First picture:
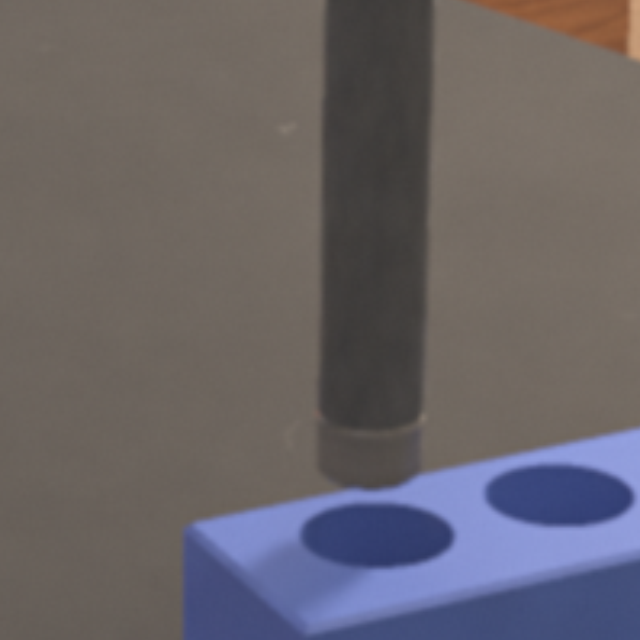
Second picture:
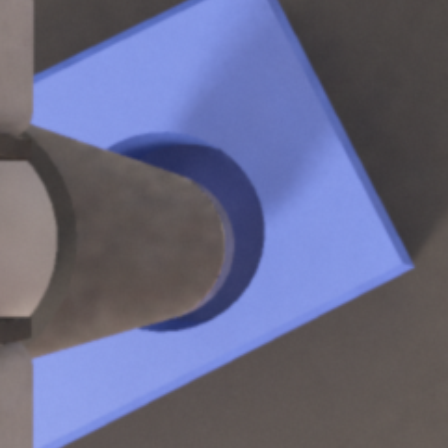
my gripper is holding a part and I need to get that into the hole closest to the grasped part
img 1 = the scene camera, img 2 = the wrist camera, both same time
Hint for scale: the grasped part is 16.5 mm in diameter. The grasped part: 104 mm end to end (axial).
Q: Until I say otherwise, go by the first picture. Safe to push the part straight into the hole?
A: Yes. It's lined up and straight, so push it straight in.
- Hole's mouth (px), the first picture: (377, 534)
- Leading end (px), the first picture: (369, 470)
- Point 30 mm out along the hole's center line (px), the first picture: (380, 355)
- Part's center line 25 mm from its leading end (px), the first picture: (373, 320)
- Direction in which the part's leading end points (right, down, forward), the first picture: [-0.04, 0.91, 0.40]
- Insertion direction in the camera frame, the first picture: [-0.04, 0.92, 0.39]
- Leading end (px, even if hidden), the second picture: (161, 245)
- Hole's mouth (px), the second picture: (163, 231)
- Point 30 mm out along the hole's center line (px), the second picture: (117, 230)
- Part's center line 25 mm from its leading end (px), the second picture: (120, 244)
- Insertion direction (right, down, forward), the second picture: [-0.08, 0.00, 1.00]
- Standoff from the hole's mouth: 10 mm
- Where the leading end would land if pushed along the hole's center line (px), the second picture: (174, 245)
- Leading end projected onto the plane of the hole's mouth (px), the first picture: (368, 530)
